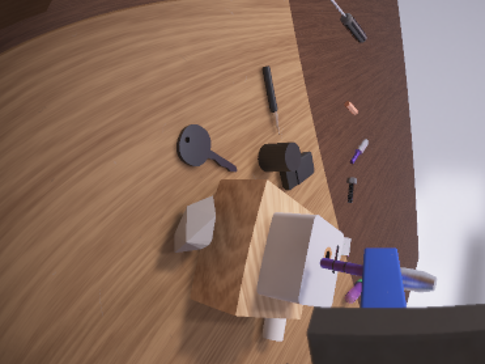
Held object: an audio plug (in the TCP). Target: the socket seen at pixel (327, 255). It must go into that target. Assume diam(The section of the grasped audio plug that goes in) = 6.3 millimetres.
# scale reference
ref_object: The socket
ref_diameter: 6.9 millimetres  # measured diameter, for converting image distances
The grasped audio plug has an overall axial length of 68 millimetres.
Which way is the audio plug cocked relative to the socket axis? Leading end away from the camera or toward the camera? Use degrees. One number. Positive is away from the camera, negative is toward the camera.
6
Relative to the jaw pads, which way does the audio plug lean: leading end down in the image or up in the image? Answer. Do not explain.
Down
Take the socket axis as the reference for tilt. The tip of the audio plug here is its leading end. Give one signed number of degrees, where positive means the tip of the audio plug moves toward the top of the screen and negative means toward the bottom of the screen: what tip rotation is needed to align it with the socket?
-3
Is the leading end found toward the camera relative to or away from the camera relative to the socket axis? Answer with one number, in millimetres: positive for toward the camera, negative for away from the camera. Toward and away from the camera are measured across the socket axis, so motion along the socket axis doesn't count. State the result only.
23.2
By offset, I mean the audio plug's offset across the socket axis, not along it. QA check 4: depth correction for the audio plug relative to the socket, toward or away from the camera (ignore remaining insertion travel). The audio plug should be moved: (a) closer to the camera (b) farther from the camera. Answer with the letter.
b
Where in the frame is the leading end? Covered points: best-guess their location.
(321, 262)
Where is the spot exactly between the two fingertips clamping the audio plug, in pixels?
(380, 273)
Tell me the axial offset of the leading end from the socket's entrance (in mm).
7.8 mm
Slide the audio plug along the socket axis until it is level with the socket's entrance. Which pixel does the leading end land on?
(310, 260)
